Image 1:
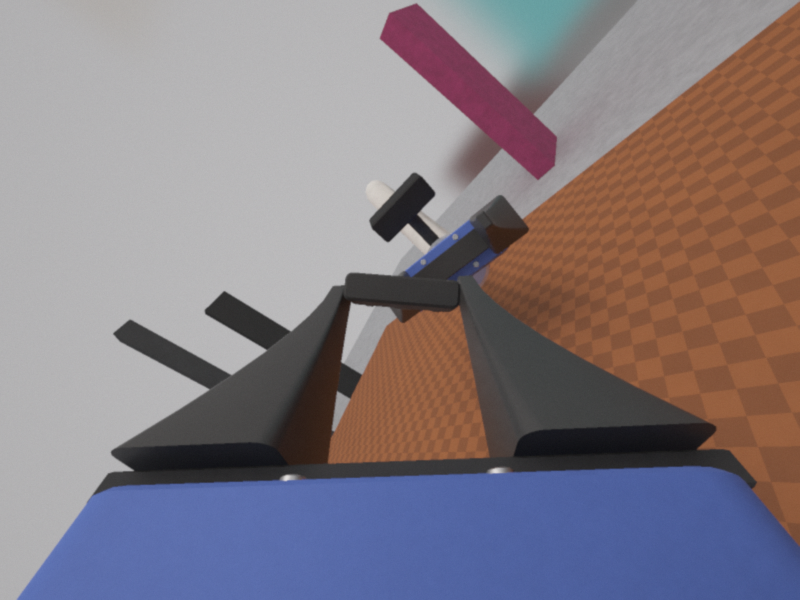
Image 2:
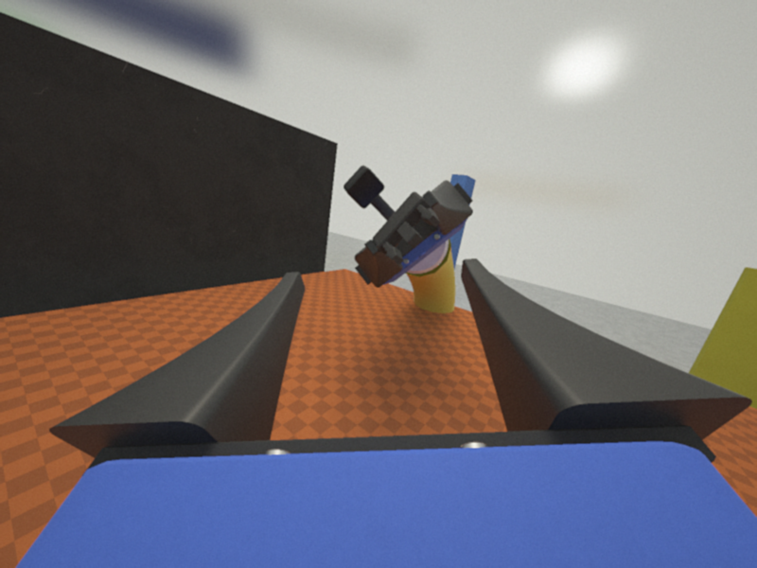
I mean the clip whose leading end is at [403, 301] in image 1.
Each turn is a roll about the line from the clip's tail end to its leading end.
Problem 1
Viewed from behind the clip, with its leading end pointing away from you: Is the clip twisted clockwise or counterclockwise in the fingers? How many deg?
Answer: 9° clockwise

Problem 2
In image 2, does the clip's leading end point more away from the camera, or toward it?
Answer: toward

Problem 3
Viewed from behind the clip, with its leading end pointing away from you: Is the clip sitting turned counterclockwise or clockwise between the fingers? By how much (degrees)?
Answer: 9° clockwise
